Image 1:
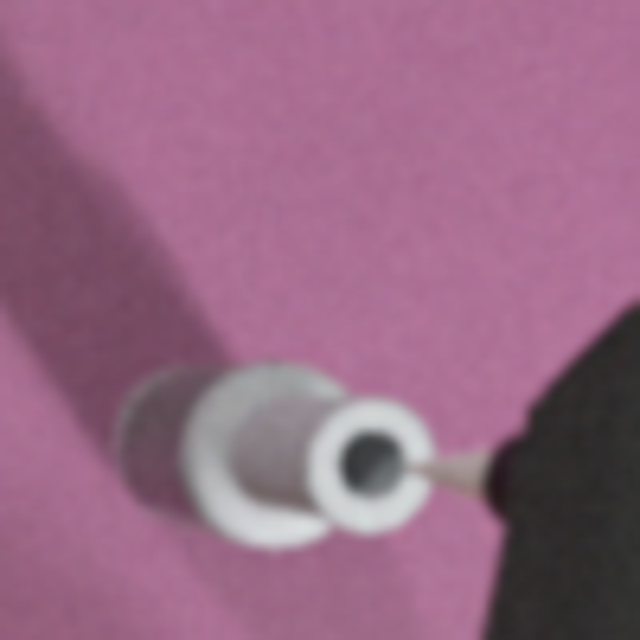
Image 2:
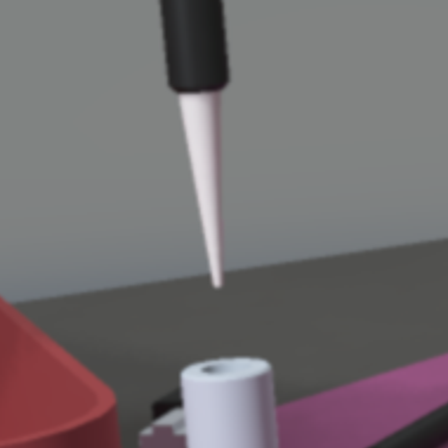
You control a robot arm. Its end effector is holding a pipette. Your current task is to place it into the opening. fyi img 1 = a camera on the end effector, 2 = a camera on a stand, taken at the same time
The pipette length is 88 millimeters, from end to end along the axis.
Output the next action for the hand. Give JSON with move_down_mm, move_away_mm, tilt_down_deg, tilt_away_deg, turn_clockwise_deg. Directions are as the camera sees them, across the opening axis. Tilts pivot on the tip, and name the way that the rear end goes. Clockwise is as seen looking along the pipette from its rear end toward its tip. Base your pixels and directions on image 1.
{"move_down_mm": 0.0, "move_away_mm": 0.0, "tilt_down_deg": 0, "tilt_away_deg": 0, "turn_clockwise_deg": 0}
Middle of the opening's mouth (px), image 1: (372, 464)
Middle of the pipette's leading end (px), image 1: (413, 468)
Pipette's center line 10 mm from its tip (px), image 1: (455, 473)
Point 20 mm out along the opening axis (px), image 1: (451, 472)
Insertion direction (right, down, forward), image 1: [-0.48, 0.07, 0.87]
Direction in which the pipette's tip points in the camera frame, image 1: [-0.48, 0.07, 0.87]
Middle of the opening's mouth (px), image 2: (226, 367)
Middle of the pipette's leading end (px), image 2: (218, 285)
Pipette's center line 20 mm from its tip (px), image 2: (203, 128)
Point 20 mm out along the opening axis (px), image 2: (211, 213)
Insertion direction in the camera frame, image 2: [0.07, 0.97, 0.25]
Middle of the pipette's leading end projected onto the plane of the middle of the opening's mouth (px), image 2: (226, 367)
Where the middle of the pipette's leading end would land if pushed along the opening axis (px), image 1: (372, 464)
